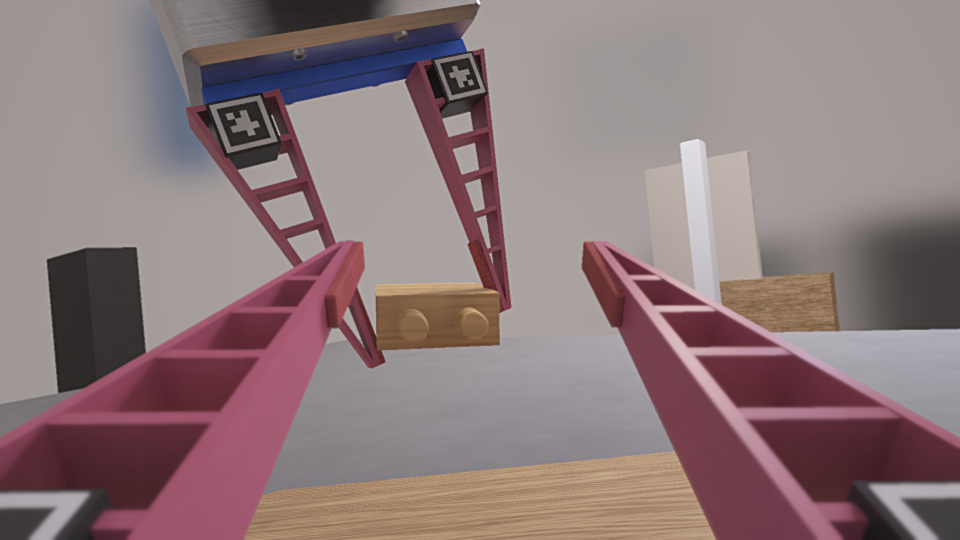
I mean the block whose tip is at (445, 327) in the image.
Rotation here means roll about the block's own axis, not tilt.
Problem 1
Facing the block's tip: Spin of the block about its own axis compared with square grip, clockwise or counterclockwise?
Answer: clockwise
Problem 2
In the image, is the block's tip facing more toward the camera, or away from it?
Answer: toward
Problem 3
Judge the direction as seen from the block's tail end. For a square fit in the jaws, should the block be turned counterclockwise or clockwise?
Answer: clockwise
